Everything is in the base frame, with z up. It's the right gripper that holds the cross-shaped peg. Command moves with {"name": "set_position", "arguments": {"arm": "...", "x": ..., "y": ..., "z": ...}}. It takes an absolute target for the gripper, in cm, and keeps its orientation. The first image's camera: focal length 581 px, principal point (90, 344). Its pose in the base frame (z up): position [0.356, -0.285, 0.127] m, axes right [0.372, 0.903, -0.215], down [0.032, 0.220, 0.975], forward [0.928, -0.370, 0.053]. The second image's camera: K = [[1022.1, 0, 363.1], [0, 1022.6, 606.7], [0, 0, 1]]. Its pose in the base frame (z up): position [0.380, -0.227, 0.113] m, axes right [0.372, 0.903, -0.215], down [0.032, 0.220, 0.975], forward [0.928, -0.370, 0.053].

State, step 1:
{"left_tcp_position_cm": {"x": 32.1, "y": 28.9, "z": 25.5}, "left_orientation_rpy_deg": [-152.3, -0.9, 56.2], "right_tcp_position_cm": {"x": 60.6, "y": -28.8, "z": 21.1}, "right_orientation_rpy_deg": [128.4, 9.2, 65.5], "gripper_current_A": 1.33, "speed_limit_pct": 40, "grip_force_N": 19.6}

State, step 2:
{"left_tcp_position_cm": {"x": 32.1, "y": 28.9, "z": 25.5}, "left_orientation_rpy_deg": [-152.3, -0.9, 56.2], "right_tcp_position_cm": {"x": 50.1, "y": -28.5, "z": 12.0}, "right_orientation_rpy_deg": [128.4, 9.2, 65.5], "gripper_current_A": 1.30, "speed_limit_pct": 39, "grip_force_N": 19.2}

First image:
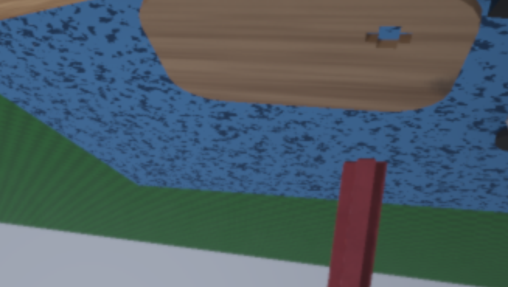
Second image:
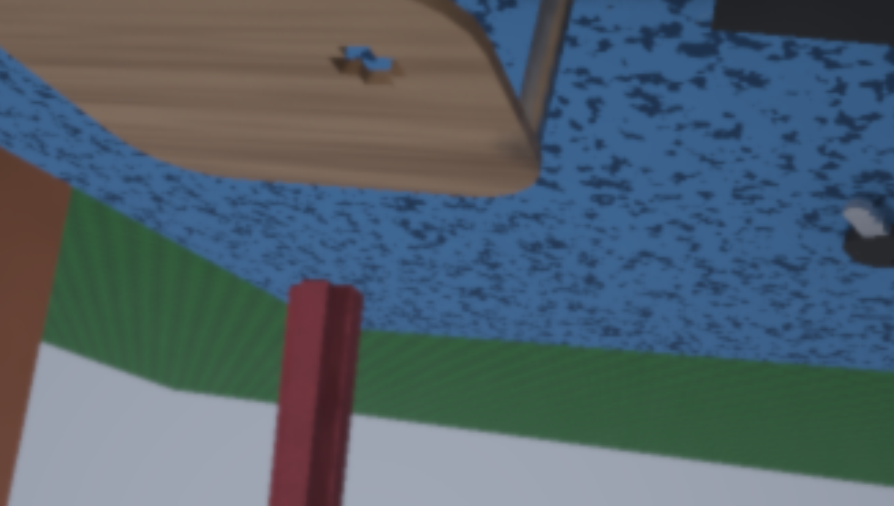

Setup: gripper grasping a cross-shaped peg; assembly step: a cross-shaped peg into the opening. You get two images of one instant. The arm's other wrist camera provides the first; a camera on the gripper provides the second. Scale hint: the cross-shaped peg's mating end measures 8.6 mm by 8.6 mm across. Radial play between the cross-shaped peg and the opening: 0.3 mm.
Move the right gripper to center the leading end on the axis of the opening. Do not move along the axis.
{"name": "set_position", "arguments": {"arm": "right", "x": 50.2, "y": -28.6, "z": 12.0}}

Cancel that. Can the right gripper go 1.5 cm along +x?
{"name": "set_position", "arguments": {"arm": "right", "x": 51.6, "y": -28.5, "z": 12.0}}
